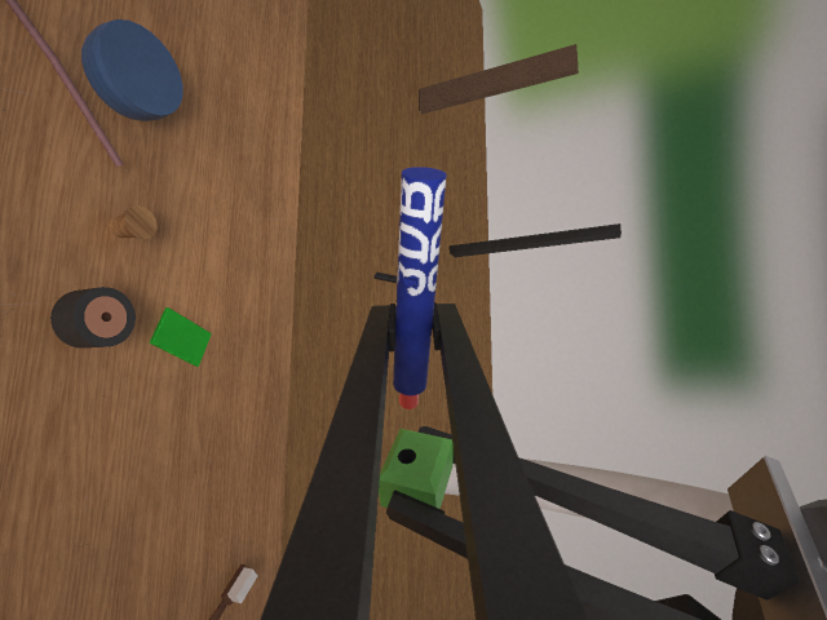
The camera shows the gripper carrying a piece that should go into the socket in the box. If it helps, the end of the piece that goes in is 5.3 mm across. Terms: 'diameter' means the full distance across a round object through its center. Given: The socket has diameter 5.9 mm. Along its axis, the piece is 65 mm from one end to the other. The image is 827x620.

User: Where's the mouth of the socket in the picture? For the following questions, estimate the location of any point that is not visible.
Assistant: (407, 456)
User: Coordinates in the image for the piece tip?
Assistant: (408, 402)
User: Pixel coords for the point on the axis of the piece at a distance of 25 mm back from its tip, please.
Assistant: (413, 330)
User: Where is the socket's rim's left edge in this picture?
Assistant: (397, 457)
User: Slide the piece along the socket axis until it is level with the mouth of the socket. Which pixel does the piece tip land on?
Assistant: (412, 457)
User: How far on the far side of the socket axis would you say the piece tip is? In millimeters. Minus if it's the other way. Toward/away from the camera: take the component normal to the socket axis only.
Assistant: -0.7
